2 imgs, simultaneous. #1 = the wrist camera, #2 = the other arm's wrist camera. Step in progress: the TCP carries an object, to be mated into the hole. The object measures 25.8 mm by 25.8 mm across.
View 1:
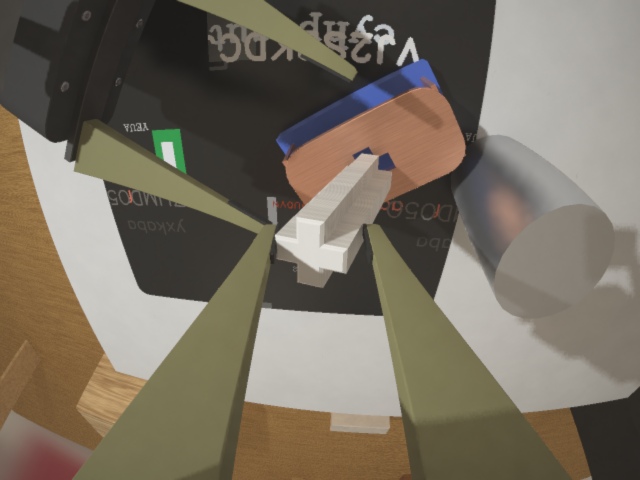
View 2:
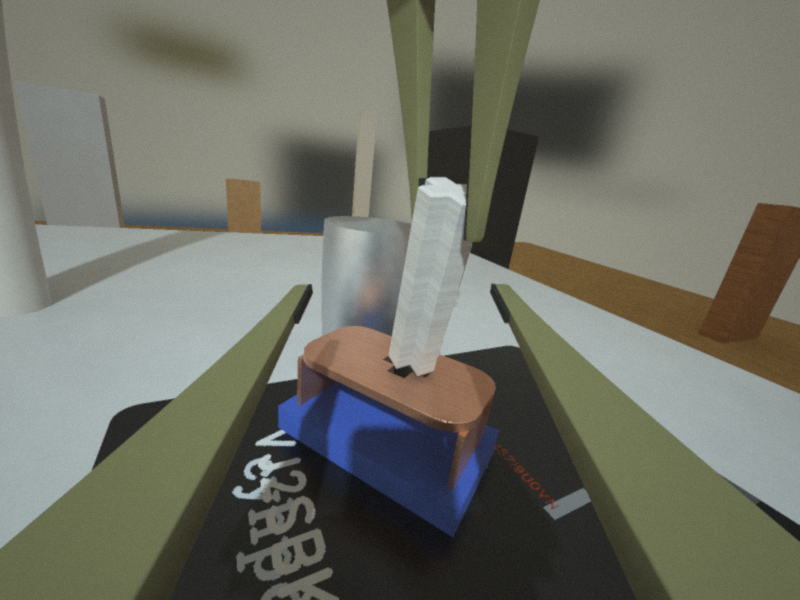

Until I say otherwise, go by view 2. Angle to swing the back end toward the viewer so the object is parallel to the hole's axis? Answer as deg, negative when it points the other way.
-17

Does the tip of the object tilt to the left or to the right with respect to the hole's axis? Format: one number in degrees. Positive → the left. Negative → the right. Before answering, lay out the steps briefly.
Tip at [413, 357]
50 mm back along its center line: [431, 281]
If it were straight, that would be at [426, 268]
The difference has a component of 6.4 px to the right
At about 2.11 px/mm, that's 6.4 / 2.11 = 3.0 mm
Its back end leans asin(3.0 / 50) = 3° that way, so its tip points to the left
Final answer: +3

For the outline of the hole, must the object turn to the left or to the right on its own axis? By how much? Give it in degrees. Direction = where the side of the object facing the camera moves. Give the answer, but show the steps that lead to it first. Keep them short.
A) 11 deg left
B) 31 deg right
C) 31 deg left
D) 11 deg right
Across its tip, its midline runs from [394, 362] to [431, 352]
Matched to the hole, that would run from [401, 370] to [424, 345]
So it's rolled about 31° to the left
Final answer: B

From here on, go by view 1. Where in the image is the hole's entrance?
[371, 169]

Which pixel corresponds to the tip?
[369, 176]

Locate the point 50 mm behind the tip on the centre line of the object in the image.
[345, 208]

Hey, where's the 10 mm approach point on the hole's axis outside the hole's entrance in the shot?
[372, 177]

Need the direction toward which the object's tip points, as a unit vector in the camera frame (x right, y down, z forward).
[0.34, -0.44, 0.83]

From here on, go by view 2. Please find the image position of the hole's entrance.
[408, 364]

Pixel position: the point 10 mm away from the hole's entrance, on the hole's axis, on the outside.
[410, 348]

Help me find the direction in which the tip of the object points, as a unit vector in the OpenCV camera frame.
[-0.14, 0.79, 0.59]

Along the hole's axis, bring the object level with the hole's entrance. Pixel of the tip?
[412, 365]

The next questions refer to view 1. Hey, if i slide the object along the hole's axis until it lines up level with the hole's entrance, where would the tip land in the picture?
[368, 172]

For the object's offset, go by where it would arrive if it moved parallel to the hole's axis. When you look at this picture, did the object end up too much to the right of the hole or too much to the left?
left
